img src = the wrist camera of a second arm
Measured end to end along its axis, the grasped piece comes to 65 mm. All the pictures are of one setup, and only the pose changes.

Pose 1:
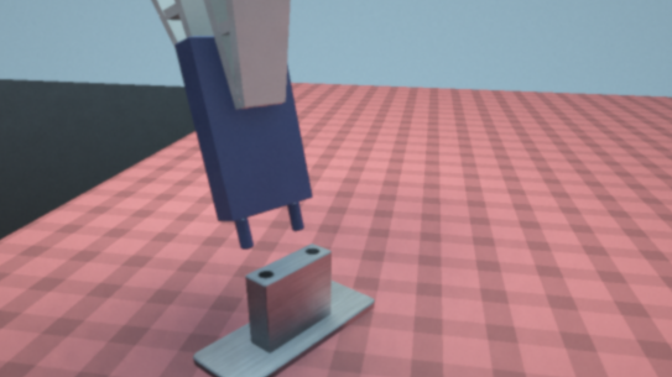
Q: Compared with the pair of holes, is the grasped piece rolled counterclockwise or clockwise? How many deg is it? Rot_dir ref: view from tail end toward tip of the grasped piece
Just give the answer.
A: 4° clockwise

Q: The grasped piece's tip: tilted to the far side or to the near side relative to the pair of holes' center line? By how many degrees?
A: 14° to the near side

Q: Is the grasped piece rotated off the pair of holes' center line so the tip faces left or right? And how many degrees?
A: 9° right

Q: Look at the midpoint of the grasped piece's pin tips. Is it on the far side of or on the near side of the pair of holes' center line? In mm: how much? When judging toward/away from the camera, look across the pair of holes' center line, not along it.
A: 6.0 mm to the far side

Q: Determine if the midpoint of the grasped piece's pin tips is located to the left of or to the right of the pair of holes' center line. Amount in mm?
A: 5.2 mm left

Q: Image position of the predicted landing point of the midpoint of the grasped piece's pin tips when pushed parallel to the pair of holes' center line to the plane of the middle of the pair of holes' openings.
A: [275, 255]

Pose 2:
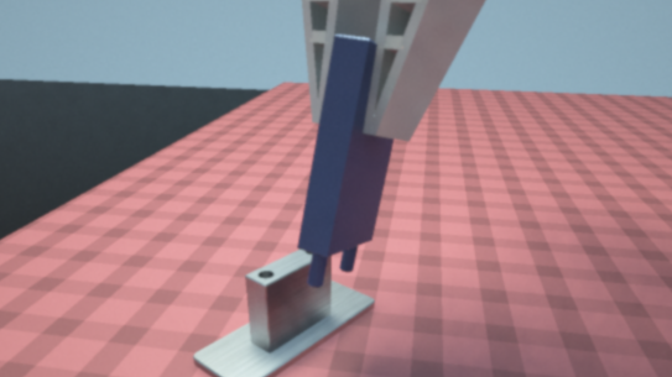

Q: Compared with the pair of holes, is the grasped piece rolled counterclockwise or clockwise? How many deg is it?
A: 14° counterclockwise

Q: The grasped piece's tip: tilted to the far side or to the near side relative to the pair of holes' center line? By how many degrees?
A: 12° to the near side

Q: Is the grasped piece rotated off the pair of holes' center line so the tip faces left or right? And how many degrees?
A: 11° left

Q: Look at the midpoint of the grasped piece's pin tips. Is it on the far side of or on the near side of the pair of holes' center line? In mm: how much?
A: 20.7 mm to the near side

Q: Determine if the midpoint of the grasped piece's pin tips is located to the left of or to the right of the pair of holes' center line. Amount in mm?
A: 13.2 mm right

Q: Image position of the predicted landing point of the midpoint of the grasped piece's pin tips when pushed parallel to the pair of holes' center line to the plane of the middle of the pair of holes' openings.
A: [331, 292]

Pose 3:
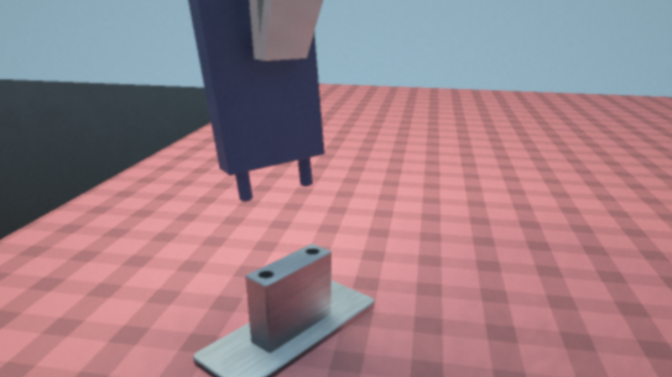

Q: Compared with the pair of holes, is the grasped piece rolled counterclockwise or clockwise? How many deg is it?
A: 20° clockwise

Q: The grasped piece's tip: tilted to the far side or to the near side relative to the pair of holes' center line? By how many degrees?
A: 1° to the near side

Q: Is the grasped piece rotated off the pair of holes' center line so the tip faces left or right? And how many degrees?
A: 5° right

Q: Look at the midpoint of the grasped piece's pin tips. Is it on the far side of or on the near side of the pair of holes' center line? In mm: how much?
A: 11.1 mm to the far side

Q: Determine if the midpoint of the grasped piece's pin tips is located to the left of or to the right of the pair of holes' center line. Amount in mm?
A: 3.4 mm left

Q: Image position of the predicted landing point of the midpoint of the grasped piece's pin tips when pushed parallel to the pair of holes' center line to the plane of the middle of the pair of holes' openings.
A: [280, 248]

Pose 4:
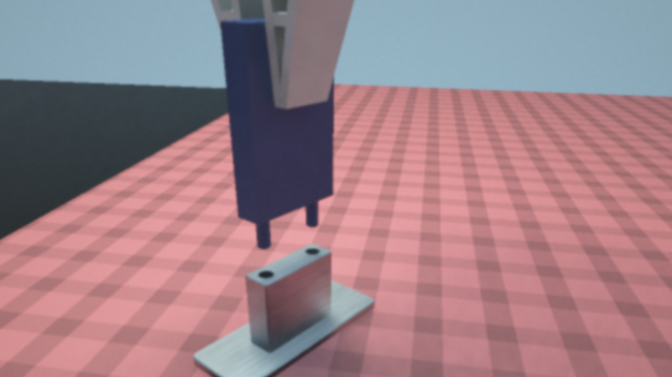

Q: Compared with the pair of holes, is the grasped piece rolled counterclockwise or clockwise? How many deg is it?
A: 0°

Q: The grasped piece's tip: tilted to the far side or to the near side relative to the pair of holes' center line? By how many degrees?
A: 0°

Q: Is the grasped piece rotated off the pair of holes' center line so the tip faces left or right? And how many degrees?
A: 0°

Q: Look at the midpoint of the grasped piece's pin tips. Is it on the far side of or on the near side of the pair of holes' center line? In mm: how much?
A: 0.0 mm

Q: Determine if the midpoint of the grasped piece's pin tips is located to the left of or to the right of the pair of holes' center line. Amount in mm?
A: 0.0 mm

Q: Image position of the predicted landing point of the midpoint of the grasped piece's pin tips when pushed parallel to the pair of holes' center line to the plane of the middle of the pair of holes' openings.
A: [290, 262]

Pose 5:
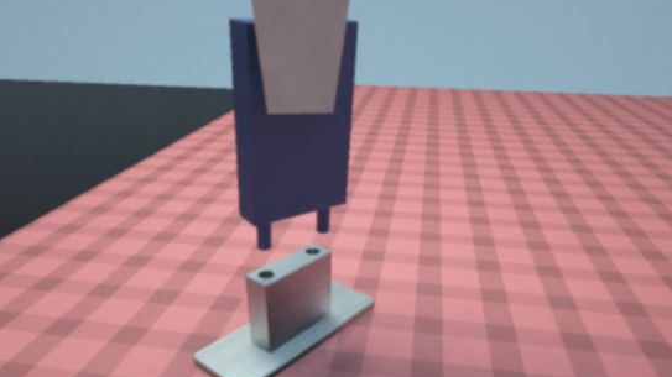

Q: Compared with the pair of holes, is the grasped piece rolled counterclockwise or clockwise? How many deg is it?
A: 13° clockwise

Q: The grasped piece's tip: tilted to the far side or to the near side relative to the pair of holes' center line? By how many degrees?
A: 2° to the far side

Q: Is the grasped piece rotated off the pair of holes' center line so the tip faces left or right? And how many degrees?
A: 2° left

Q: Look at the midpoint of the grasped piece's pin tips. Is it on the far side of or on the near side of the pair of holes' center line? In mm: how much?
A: 3.6 mm to the near side

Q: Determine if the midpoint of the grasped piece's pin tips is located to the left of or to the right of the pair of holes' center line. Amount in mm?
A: 1.7 mm right

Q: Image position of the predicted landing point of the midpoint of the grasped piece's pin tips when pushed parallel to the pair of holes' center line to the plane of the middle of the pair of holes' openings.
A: [295, 267]

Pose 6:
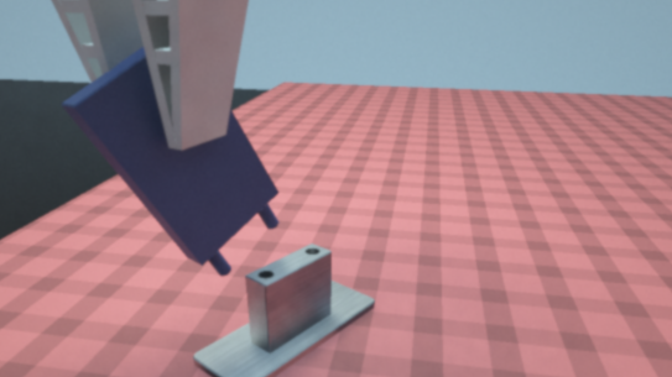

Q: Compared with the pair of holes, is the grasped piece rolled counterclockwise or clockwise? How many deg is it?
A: 5° clockwise

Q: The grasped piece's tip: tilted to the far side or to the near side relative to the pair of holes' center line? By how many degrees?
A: 12° to the far side

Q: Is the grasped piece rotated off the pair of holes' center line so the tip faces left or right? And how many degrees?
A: 24° right

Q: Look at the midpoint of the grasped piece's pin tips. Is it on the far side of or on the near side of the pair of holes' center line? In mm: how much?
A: 2.6 mm to the near side

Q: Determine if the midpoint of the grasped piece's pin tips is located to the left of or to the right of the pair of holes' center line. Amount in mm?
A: 13.1 mm left

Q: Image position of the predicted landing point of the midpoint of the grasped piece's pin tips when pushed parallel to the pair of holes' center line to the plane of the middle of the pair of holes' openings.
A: [252, 268]

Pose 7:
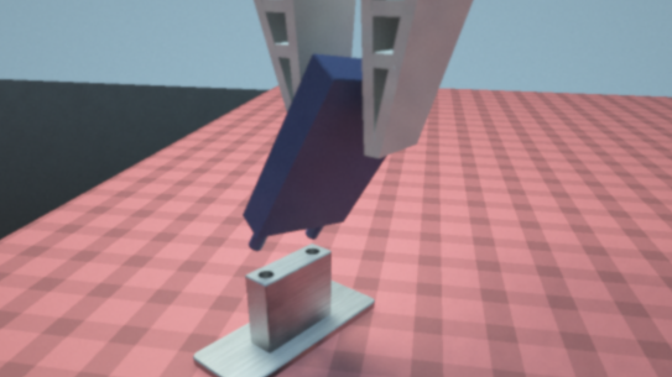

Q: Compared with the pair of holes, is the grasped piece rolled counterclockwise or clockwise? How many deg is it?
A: 11° clockwise

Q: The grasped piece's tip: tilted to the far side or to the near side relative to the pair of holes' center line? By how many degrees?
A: 22° to the far side

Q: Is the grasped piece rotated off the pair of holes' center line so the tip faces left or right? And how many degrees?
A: 22° left

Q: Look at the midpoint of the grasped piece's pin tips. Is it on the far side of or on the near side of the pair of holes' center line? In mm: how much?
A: 2.9 mm to the near side

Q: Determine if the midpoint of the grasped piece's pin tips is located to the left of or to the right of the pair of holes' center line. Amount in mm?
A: 1.9 mm left

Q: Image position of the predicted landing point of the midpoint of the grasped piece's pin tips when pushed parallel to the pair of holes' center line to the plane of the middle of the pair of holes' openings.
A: [285, 266]

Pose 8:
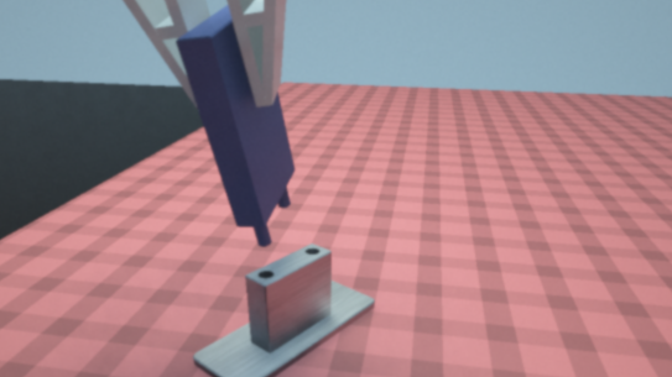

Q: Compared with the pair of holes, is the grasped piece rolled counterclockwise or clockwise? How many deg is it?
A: 28° counterclockwise

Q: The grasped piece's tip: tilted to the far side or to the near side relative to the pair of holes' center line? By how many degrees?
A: 9° to the far side

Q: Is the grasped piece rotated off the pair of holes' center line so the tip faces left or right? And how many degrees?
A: 10° right

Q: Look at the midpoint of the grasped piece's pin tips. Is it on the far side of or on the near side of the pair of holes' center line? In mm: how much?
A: 5.3 mm to the far side

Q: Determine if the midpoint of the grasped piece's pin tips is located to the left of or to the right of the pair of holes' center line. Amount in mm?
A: 4.5 mm left

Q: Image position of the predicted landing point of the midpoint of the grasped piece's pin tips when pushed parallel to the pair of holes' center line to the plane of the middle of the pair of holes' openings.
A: [277, 255]
